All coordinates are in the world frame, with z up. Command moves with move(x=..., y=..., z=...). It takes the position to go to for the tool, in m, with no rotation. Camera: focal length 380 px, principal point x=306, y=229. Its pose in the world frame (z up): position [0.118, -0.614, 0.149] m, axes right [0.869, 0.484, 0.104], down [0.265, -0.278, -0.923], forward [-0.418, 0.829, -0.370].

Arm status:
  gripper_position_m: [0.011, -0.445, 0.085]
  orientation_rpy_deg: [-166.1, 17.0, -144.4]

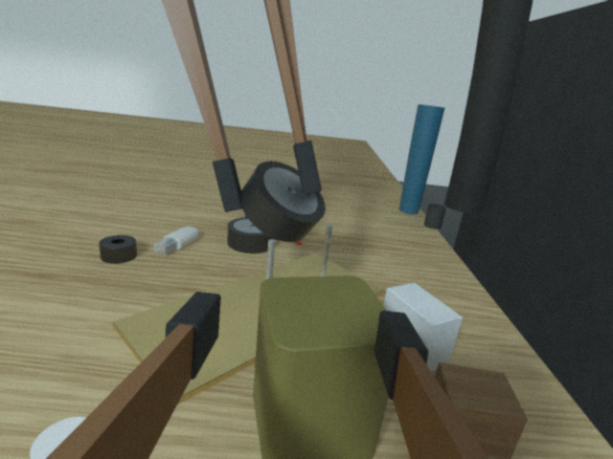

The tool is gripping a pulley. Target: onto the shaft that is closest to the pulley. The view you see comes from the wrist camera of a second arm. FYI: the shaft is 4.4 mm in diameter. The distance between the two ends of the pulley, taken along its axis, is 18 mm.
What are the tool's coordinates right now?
[0.011, -0.445, 0.085]
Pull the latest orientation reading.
[-166.1, 17.0, -144.4]
